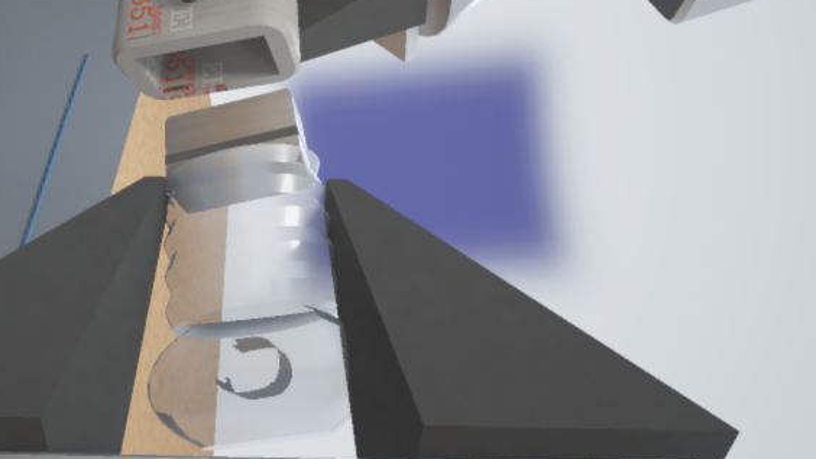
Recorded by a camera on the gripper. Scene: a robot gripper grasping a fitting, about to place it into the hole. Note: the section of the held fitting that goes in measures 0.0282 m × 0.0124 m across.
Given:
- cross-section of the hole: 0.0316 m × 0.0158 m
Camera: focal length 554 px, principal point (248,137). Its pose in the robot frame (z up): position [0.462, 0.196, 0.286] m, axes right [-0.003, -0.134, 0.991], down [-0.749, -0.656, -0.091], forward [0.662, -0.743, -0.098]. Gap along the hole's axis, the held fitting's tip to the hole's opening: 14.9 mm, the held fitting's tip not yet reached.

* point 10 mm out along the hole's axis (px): (207,102)
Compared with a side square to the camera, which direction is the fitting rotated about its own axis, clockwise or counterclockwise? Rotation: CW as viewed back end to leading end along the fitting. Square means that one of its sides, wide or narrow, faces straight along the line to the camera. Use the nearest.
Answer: counterclockwise
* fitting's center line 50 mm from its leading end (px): (258,350)
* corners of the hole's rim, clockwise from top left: (133,59), (264,35), (280,74), (160,93)
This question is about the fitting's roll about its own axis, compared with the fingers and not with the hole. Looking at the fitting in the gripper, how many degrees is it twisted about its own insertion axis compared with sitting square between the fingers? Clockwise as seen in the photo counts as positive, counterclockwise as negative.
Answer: -15.1°
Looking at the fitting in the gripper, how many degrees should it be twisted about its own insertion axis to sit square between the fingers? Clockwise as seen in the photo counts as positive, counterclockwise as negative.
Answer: 15.1°
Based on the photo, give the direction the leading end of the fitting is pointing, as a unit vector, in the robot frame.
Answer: [0.98, 0.16, -0.08]
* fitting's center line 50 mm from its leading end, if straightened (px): (232,356)
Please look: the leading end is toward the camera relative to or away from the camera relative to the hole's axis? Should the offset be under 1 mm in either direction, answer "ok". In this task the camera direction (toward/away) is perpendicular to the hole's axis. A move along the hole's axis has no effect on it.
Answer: toward
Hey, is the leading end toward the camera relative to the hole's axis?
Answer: yes
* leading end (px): (234,117)
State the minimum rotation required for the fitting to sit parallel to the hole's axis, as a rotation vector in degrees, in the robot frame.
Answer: [1, -6, 4]
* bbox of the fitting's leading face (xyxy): [168, 87, 297, 143]
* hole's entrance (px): (208,66)
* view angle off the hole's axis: 55.2°
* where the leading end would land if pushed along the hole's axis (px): (234,62)
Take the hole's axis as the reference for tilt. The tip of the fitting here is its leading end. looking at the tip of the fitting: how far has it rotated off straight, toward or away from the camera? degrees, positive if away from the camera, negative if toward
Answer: +5.4°
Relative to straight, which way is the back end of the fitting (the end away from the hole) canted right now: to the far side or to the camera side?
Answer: Camera side
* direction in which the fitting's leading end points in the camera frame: [-0.10, -0.84, 0.54]
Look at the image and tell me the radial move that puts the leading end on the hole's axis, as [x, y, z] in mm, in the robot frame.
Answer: [0.4, -1.0, -6.5]
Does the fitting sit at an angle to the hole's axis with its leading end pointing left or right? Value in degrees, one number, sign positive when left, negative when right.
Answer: 5.2
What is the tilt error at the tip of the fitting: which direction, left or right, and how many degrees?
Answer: Left, 5.2°
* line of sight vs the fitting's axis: 55.3°
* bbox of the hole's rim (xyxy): [133, 35, 280, 93]
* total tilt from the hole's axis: 7.4°
